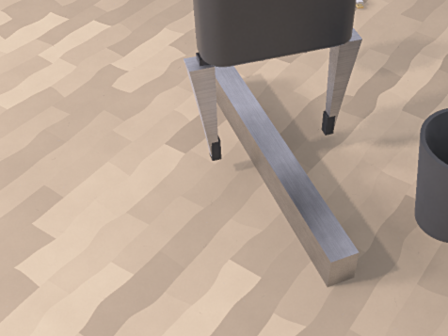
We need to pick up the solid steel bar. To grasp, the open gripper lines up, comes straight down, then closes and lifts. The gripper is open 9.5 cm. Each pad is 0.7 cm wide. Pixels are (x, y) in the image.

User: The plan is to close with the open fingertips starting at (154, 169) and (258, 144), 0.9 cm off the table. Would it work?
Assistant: No.
